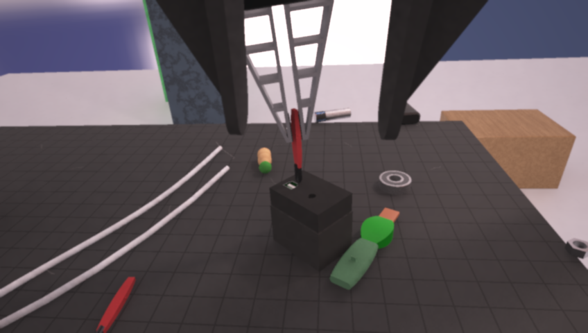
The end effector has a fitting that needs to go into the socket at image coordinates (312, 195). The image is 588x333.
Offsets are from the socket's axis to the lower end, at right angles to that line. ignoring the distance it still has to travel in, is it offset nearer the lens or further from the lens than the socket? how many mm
further from the lens, 17.3 mm

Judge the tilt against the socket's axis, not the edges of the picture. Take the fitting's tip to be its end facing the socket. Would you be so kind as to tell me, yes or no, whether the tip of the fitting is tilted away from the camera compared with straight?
No

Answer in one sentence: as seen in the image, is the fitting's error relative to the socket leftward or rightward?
Its error is leftward.

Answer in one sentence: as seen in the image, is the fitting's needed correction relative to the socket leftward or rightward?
Its needed correction is rightward.
